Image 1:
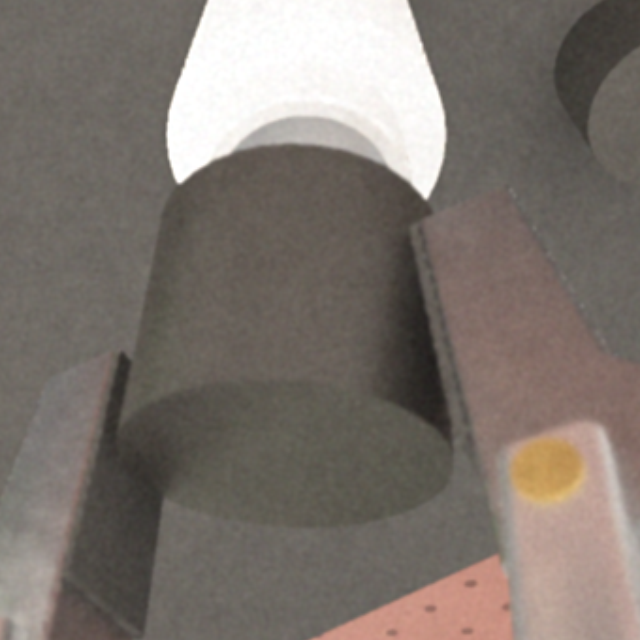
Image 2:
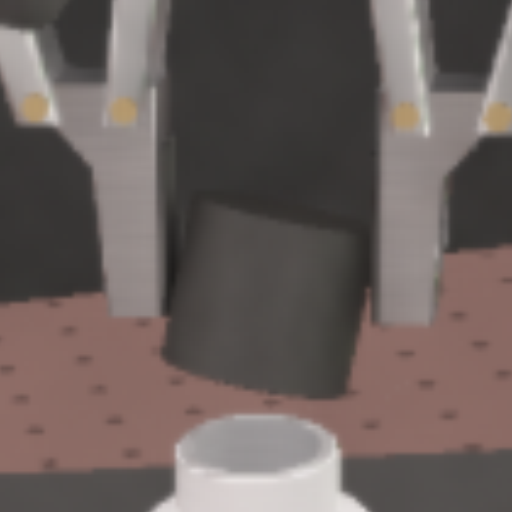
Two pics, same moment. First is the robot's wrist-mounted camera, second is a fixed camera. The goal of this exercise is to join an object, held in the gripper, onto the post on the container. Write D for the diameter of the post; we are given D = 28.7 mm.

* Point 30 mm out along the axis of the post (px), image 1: (303,335)
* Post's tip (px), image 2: (256,445)
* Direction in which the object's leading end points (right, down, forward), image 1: [0.06, -0.79, 0.61]
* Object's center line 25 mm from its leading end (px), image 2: (282,231)
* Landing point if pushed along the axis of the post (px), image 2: (254,449)
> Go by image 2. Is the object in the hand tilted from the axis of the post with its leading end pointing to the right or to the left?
Left
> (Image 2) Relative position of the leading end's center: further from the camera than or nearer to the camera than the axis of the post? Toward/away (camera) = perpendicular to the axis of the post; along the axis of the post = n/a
Nearer
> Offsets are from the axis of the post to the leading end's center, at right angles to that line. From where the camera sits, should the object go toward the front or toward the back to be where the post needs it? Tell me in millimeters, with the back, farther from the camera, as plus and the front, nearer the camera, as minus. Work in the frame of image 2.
+2 mm
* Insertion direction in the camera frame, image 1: [0.03, -0.55, 0.83]
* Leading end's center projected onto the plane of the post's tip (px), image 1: (300,188)
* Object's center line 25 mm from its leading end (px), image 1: (286,433)
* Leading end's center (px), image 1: (298,242)
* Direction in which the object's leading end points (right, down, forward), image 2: [-0.19, 0.92, 0.33]
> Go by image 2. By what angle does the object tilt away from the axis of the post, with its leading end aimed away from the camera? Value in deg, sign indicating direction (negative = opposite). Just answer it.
-14
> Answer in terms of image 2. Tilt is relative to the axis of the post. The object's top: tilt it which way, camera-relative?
Toward the camera.
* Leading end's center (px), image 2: (253,375)
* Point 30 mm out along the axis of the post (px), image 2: (252,284)
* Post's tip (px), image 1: (305,197)
